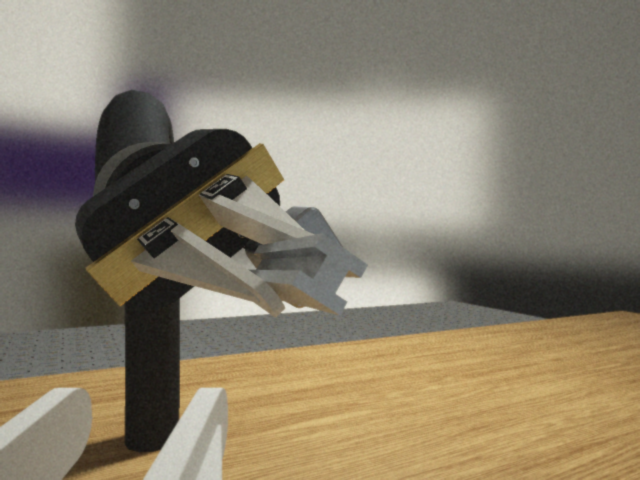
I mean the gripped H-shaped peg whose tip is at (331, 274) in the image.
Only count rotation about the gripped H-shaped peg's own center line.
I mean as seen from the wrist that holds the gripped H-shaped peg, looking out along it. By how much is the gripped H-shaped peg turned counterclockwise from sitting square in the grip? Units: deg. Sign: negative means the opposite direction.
-19

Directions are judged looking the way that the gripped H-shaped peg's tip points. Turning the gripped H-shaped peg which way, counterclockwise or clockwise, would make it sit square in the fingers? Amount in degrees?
19° counterclockwise

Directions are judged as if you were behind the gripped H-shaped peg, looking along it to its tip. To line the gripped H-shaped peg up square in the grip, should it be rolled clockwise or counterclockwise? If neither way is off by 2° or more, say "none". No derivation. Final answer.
counterclockwise

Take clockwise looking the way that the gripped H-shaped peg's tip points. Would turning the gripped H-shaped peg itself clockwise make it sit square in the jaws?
no
